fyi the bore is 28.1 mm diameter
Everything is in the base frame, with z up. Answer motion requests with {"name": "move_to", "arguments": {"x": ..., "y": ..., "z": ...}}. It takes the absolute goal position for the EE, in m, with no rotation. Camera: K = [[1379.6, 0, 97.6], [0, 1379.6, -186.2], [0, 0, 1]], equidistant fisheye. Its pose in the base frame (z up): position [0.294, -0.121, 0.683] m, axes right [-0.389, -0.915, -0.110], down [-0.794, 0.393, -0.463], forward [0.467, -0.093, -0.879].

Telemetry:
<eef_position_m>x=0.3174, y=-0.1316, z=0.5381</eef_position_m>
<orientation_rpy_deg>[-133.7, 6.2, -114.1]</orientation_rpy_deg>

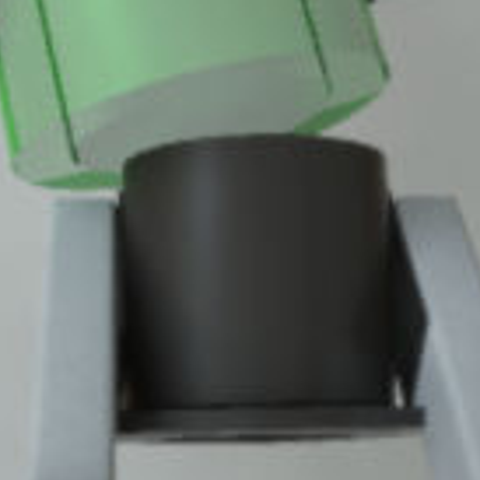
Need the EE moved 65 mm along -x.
{"name": "move_to", "arguments": {"x": 0.2524, "y": -0.1316, "z": 0.5381}}
